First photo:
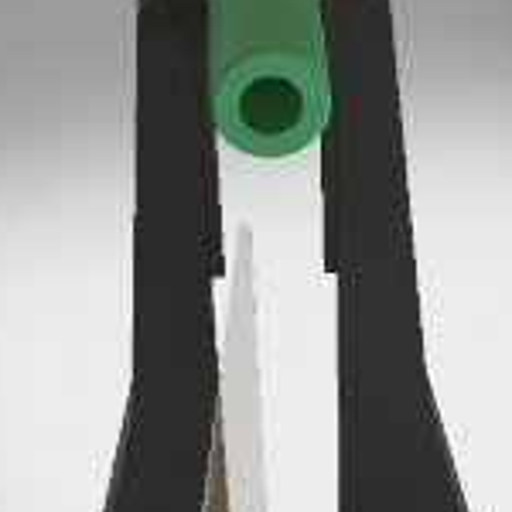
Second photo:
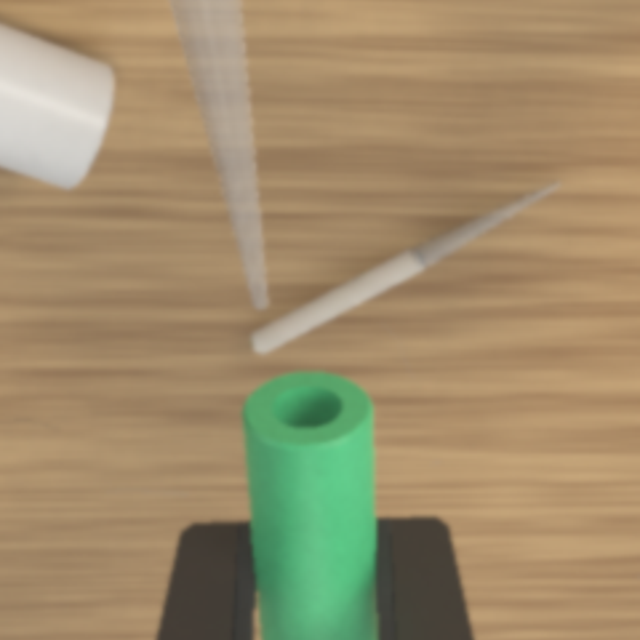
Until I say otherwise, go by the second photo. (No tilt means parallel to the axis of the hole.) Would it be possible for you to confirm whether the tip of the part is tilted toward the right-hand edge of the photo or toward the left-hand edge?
It is tilted toward the right-hand edge.

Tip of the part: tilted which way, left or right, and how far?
4° to the right

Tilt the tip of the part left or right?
Left

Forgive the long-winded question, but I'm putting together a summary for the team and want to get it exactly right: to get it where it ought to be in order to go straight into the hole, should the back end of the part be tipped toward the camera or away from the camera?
Away

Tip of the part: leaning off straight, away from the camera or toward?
Away

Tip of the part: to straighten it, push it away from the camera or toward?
Toward

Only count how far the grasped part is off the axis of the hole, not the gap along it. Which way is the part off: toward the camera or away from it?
Toward the camera, 5 mm.

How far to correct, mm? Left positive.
-3 mm
